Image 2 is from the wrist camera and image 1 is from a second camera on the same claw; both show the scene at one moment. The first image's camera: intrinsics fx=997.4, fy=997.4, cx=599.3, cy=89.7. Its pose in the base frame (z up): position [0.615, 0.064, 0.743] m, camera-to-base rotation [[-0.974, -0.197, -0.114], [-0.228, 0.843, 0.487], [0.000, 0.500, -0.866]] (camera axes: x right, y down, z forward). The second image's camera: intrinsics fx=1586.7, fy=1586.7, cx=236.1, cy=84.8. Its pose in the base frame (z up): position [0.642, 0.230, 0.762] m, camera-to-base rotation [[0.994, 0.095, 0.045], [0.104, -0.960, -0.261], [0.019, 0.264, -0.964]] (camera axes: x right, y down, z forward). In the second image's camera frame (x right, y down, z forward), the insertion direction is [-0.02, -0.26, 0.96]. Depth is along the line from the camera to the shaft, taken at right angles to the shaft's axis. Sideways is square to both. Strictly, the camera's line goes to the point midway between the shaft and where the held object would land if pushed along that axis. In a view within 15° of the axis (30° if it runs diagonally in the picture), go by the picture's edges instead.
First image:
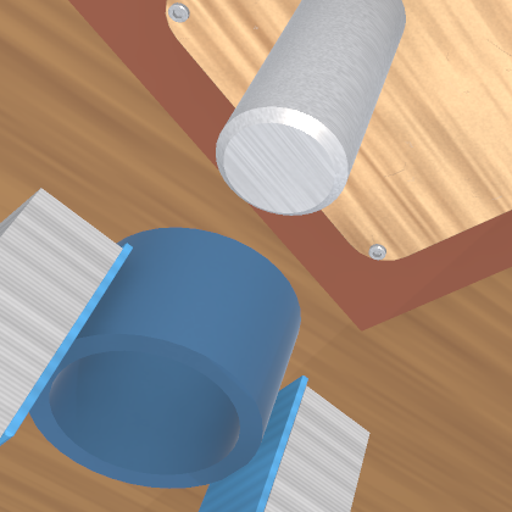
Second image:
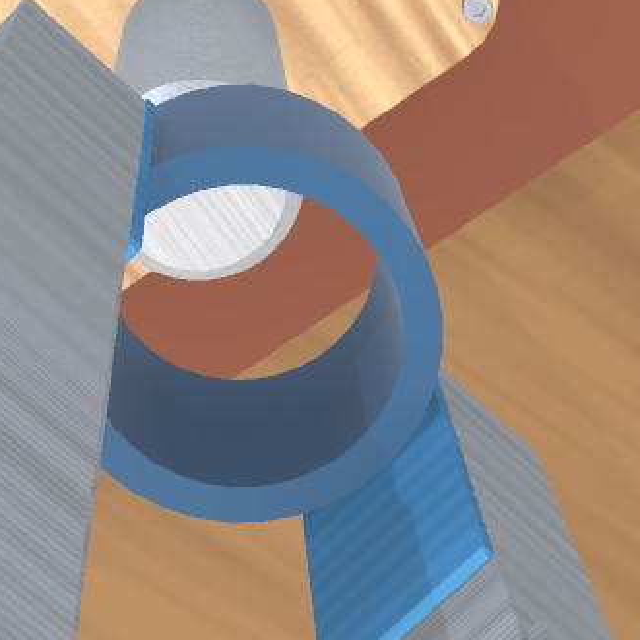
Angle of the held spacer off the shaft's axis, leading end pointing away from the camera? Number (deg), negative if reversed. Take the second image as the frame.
2
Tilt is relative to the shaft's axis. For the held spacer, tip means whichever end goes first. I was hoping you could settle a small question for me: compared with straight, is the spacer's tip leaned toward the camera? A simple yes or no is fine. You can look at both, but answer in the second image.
No
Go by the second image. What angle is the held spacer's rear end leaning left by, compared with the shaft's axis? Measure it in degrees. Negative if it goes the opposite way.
0
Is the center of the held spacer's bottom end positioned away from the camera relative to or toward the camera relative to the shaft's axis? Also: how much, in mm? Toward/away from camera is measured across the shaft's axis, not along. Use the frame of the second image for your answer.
toward, 4 mm
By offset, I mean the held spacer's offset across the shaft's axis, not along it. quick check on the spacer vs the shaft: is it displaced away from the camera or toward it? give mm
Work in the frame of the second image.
toward the camera, 4 mm
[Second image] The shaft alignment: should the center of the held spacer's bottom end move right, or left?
left
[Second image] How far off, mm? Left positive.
-4 mm
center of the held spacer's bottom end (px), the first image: (198,304)
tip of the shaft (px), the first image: (279,169)
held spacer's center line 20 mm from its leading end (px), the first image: (148,411)
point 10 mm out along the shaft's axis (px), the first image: (262,203)
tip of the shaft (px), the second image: (198,187)
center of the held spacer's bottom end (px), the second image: (239,251)
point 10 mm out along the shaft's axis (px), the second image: (197,219)
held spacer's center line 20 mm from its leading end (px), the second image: (243,335)
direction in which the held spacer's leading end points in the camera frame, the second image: [-0.01, -0.22, 0.97]
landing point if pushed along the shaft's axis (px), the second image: (233,148)
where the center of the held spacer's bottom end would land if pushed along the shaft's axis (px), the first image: (257,187)
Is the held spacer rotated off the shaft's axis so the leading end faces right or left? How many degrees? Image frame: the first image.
left, 1 deg
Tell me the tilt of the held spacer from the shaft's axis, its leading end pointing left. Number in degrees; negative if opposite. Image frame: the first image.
1
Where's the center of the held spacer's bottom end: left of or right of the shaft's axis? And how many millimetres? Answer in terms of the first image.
left, 2 mm
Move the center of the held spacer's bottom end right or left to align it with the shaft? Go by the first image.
right
